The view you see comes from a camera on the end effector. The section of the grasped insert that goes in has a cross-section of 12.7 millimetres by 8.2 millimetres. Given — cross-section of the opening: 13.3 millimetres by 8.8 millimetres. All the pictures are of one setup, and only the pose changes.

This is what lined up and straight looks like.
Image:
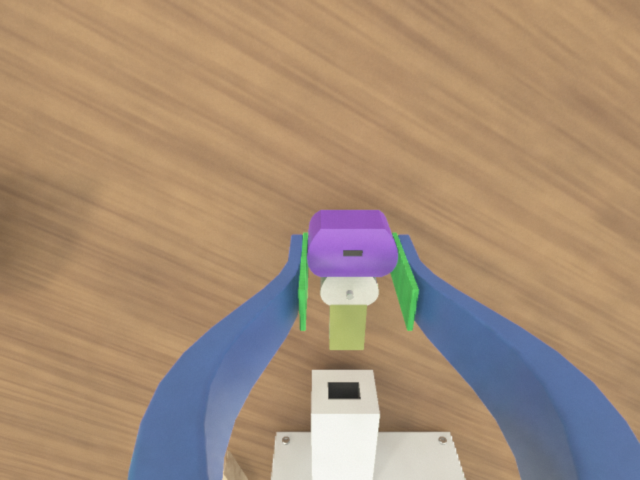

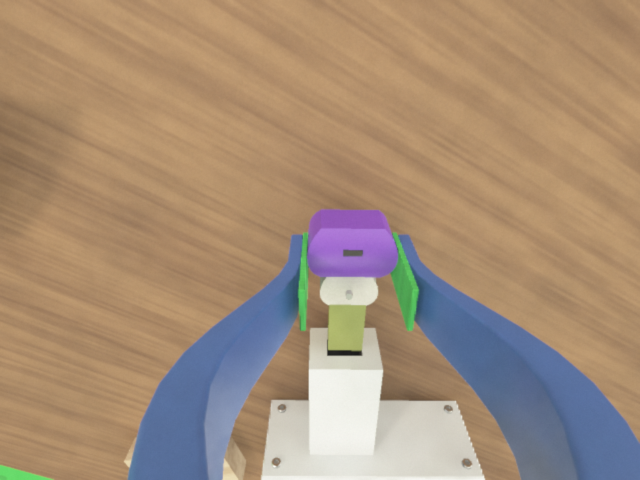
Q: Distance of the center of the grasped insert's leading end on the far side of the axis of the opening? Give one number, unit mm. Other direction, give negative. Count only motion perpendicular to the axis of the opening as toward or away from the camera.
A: -0.1
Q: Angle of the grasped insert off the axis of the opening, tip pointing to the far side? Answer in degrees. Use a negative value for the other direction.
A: 0
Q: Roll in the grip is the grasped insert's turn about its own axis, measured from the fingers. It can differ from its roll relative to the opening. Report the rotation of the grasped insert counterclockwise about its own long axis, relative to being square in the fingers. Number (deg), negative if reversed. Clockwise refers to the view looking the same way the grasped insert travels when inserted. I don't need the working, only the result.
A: 0
